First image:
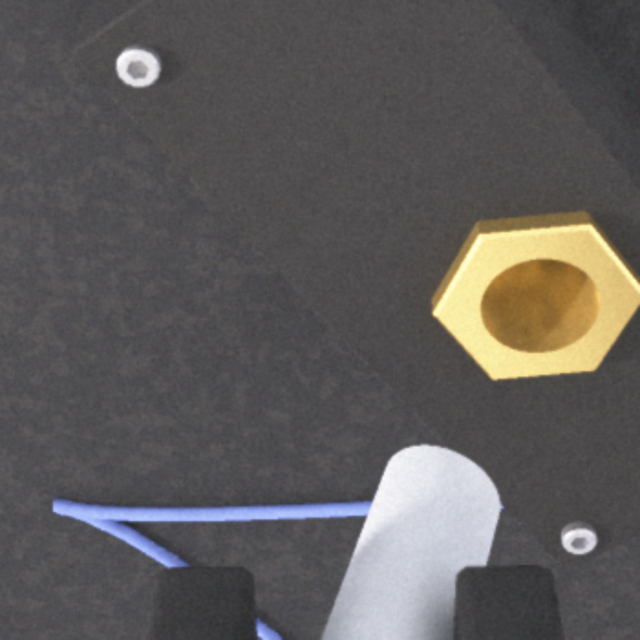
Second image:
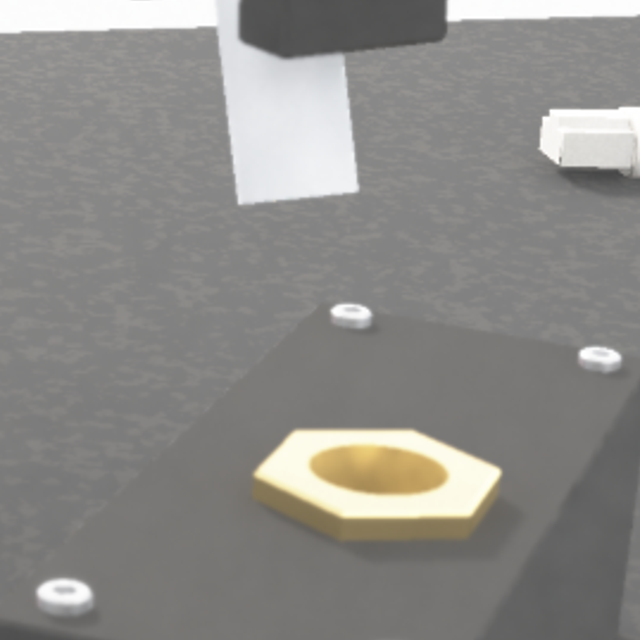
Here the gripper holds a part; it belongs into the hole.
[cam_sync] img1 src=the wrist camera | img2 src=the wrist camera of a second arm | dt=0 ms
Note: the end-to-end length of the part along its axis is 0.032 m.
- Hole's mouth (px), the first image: (540, 306)
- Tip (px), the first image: (441, 492)
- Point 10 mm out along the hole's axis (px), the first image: (554, 371)
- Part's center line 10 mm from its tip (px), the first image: (413, 580)
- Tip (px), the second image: (298, 198)
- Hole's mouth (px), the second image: (378, 469)
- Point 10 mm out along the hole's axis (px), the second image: (387, 372)
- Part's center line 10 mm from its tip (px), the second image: (286, 91)
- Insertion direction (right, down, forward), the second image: [-0.10, 0.89, 0.45]
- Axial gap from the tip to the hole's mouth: 23.6 mm
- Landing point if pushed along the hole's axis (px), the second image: (282, 429)
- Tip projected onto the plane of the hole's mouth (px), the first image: (426, 321)
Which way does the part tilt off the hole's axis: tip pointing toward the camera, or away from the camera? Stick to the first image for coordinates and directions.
Away
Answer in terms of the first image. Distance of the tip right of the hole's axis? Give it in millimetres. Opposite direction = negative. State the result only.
-13.3
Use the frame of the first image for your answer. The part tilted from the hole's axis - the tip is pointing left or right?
Right
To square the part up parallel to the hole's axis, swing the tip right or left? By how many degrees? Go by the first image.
18.5° left
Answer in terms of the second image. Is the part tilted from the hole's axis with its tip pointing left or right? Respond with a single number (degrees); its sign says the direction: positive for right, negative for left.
+11.2
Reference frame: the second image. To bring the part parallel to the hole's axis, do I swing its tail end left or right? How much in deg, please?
11.2° right
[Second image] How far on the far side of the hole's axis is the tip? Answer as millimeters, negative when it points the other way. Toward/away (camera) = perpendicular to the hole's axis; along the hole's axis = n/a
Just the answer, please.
+9.0
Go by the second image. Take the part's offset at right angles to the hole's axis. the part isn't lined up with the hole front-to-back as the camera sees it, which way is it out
back, away from the camera
